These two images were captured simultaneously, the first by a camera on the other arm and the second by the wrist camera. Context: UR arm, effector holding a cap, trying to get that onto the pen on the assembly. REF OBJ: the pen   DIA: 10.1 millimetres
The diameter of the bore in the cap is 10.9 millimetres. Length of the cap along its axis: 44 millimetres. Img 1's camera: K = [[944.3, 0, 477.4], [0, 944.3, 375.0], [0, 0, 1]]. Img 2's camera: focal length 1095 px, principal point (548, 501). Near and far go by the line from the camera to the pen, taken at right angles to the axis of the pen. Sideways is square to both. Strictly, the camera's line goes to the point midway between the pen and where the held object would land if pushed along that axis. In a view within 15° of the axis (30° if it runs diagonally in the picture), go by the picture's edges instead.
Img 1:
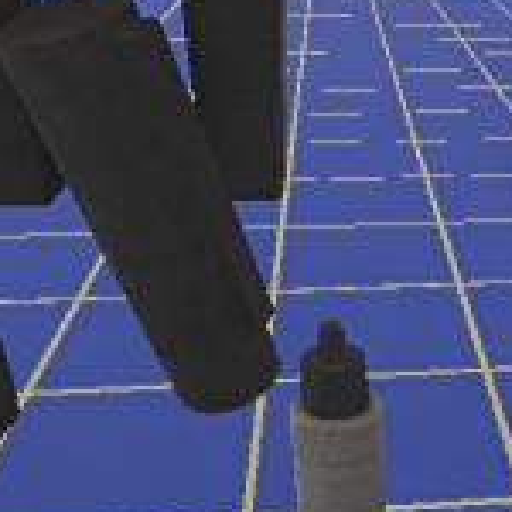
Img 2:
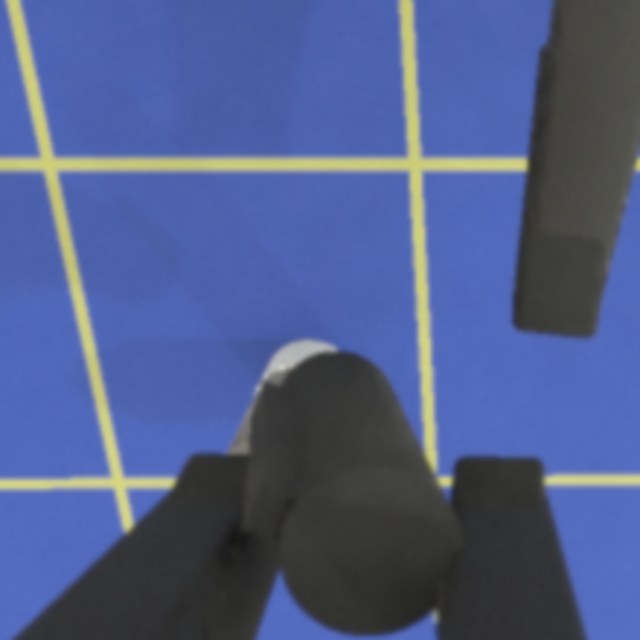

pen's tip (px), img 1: (330, 324)
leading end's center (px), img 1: (230, 378)
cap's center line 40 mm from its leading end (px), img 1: (83, 61)
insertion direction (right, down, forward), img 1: [-0.02, 0.88, 0.48]
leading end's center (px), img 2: (336, 408)
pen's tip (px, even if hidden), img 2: (250, 540)
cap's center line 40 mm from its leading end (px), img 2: (367, 533)
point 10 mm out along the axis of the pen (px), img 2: (230, 589)
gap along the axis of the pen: 0.2 cm
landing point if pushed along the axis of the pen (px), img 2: (339, 401)
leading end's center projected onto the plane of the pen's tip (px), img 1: (232, 392)
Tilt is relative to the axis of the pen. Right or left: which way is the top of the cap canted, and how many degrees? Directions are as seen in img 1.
Left, 13 degrees
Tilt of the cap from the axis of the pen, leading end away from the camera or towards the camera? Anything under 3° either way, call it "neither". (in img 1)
away
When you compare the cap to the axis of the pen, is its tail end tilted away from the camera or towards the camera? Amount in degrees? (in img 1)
towards, 11°
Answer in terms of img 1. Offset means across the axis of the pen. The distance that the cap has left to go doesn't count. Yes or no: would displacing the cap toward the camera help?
No
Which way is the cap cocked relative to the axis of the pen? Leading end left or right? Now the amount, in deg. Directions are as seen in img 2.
left, 7°
